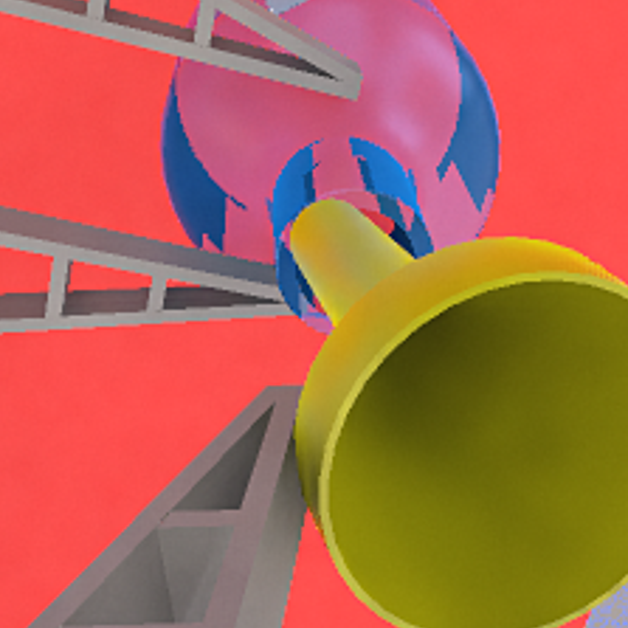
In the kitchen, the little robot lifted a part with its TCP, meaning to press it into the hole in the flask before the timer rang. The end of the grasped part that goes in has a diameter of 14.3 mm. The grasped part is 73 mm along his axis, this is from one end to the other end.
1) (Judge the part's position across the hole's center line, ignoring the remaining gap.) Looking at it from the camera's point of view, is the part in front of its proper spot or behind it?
front
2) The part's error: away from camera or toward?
Toward the camera.
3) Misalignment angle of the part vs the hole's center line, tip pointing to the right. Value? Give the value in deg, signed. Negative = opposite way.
-11
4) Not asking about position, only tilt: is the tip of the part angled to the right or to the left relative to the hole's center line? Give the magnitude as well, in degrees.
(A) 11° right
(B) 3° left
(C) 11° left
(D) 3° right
C
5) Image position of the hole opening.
x=356, y=267
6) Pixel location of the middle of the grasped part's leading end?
x=329, y=239
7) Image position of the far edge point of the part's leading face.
x=336, y=276
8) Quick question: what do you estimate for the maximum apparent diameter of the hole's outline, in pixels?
121 px
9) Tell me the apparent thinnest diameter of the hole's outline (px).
114 px
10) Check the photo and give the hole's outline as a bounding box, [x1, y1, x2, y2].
[295, 208, 415, 322]
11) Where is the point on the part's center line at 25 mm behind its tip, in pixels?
x=379, y=298
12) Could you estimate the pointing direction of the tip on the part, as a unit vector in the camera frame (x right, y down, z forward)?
[-0.36, -0.45, 0.82]
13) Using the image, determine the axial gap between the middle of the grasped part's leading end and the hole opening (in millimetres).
2.0 mm
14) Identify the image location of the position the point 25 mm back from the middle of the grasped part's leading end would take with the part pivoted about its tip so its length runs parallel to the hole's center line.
x=340, y=305
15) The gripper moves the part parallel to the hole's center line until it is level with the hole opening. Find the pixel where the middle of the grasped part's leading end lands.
x=328, y=234
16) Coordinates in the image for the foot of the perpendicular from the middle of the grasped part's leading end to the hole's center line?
x=357, y=271
